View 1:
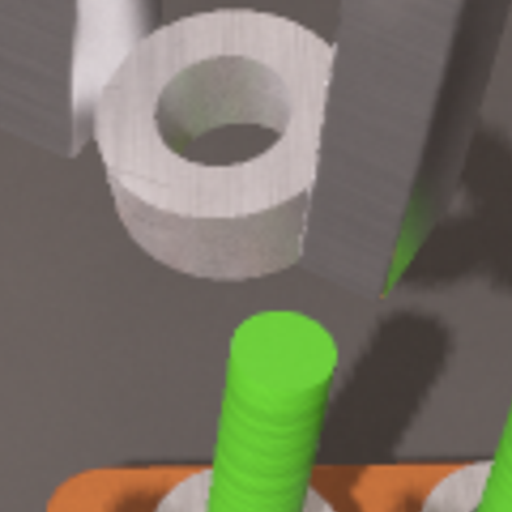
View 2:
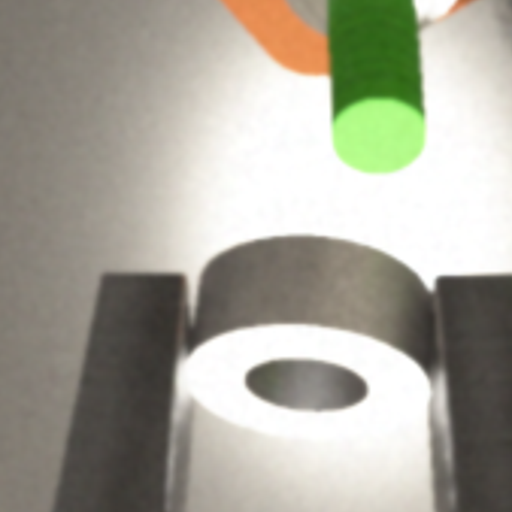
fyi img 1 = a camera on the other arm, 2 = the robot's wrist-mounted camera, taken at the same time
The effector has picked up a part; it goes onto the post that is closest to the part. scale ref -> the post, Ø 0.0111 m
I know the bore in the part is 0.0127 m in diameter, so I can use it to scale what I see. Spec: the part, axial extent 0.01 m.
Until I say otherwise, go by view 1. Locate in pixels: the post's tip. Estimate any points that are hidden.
(284, 350)
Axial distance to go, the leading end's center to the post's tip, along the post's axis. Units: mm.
22.5 mm
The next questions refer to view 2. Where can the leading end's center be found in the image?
(315, 292)
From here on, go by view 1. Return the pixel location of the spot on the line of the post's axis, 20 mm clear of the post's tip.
(308, 212)
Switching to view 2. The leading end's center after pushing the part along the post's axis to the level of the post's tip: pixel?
(314, 152)
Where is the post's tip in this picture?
(379, 139)
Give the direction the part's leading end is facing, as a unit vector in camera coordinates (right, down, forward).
[0.08, -0.85, 0.52]
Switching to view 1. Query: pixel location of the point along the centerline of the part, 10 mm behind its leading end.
(224, 113)
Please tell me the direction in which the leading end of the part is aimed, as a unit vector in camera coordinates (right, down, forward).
[0.24, 0.50, 0.83]
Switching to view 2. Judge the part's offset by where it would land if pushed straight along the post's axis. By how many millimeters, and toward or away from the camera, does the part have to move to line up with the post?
1.7 mm toward the camera.
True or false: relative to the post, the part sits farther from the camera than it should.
True
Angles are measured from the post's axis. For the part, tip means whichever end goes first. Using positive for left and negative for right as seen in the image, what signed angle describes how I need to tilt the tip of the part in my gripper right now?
5°
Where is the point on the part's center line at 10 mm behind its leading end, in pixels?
(306, 381)
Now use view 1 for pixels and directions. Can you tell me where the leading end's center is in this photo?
(236, 175)
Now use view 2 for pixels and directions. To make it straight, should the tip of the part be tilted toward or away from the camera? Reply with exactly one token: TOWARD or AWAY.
AWAY
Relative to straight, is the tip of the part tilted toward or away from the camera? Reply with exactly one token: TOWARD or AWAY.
TOWARD
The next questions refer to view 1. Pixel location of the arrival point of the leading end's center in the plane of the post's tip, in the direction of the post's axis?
(216, 333)
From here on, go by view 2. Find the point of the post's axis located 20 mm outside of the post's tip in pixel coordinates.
(385, 262)
